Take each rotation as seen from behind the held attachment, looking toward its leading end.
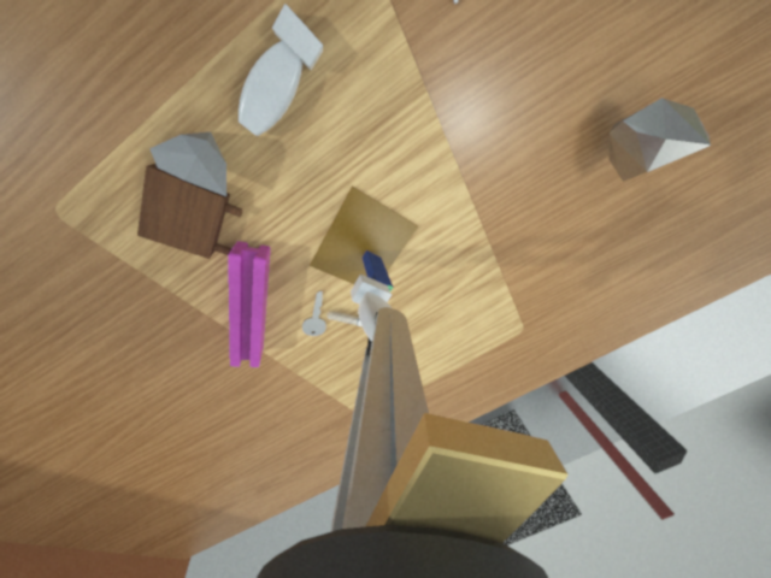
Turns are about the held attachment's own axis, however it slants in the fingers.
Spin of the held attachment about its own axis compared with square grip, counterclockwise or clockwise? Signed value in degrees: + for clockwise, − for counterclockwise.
14
